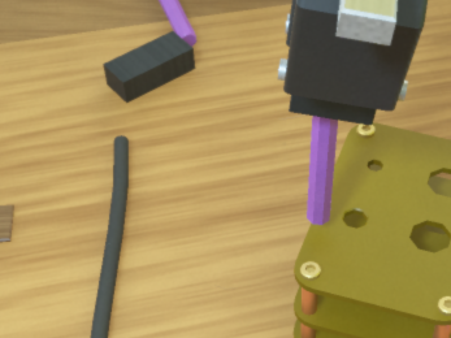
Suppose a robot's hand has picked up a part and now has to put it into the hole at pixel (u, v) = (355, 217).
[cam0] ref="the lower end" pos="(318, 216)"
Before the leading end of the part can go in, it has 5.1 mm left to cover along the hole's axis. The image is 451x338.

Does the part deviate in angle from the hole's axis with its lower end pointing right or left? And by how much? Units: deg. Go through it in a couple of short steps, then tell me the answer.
Lower end at (318, 216)
30 mm back along its center line: (323, 146)
If it were straight, that would be at (321, 143)
The difference has a component of 2.2 px right
At about 3.63 px/mm, that's 2.2 / 3.63 = 0.6 mm
Its top leans asin(0.6 / 30) = 1° that way, so its lower end points left
So: Left, 1 degree
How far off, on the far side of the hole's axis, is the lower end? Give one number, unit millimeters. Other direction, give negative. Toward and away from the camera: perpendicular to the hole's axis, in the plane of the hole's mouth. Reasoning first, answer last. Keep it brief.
Lower end at (318, 216), hole at (355, 217)
Gap along the axis ≈ 5.1 mm
Pushed straight in, it lands at (317, 227)
Its miss has a component of 12.3 px closer to the camera
Scale that way ≈ 2.44 px/mm
Offset = 12.3 / 2.44 = 5.0 mm
So: -5.0
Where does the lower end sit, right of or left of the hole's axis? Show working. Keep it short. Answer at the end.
Lower end at (318, 216), hole at (355, 217)
Gap along the axis ≈ 5.1 mm
Pushed straight in, it lands at (317, 227)
Its miss has a component of 36.8 px left
Scale that way ≈ 3.25 px/mm
Offset = 36.8 / 3.25 = 11.3 mm
So: Left
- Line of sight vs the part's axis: 40 degrees
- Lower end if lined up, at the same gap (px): (356, 206)
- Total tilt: 2 degrees
